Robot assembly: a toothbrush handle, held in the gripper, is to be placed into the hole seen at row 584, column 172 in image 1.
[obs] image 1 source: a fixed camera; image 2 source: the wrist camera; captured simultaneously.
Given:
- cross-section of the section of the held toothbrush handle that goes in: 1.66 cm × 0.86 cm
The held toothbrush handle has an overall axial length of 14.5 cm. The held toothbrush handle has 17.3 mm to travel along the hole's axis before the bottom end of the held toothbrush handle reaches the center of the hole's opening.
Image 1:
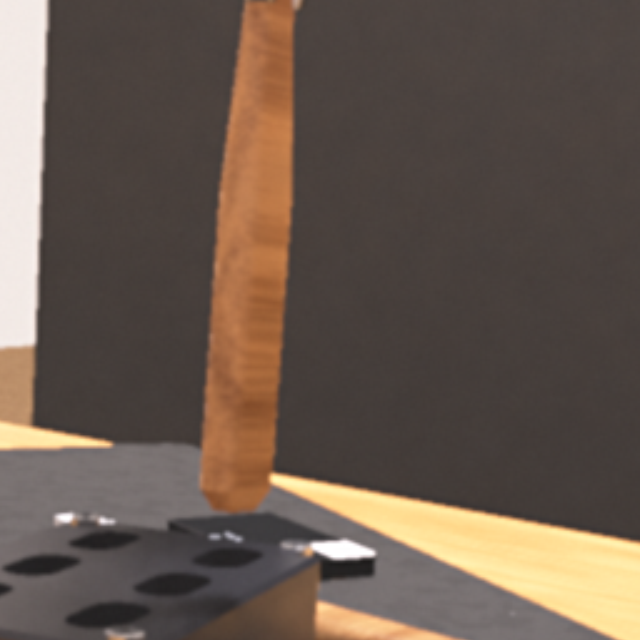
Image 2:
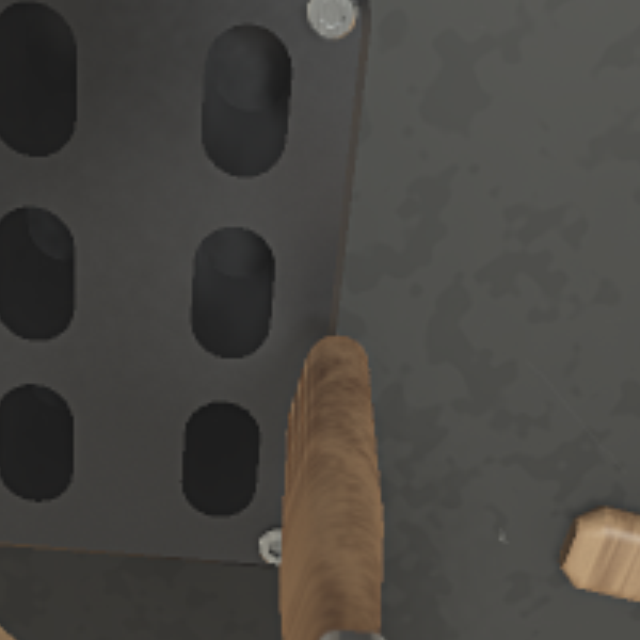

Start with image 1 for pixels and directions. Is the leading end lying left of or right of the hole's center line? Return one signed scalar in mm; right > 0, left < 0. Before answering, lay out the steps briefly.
Leading end at (234, 510), hole at (172, 584)
Gap along the axis ≈ 17.3 mm
Pushed straight in, it lands at (229, 600)
Its miss has a component of 57.6 px right
Scale that way ≈ 5.24 px/mm
Offset = 57.6 / 5.24 = 11.0 mm
Answer: 11.0

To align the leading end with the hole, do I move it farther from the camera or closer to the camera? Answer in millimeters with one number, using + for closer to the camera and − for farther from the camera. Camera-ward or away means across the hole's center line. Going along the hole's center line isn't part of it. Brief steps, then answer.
Image 1: leading end at (234, 510), hole at (172, 584)
Image 2: leading end at (327, 384), hole at (232, 294)
Let g be the gap along the axis, d the offset away from image 1's camera, and s the offset to the right in image 1
s ≈ 11.0 mm
In image 1 it looks 14.2 mm out along the axis: 0.97 g + 0.24 d = 14.2
In image 2 it looks 10.5 mm out along the axis: 0.35 g - 0.84 d - 0.41 s = 10.5
Solving: g = 17.3 mm, d = -10.7 mm
Answer: -10.7

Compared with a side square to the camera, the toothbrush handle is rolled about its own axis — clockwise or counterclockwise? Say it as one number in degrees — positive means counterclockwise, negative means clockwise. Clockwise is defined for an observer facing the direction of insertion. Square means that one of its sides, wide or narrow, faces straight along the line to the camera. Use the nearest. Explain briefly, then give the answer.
Across its leading end, its midline runs from (222, 508) to (245, 511)
Square to the camera, that would run from (220, 509) to (247, 511)
So it's rolled about 35° clockwise
Answer: -35

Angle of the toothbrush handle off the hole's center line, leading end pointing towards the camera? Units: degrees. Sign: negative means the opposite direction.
5

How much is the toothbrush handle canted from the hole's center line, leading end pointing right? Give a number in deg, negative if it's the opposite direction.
-1

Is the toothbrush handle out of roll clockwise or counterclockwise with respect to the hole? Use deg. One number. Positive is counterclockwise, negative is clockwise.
-12
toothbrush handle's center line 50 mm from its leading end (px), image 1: (252, 244)
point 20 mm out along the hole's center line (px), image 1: (177, 483)
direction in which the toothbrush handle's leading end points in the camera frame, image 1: [-0.07, 1.00, 0.00]
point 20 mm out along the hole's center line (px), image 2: (227, 347)
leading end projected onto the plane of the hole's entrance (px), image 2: (326, 337)
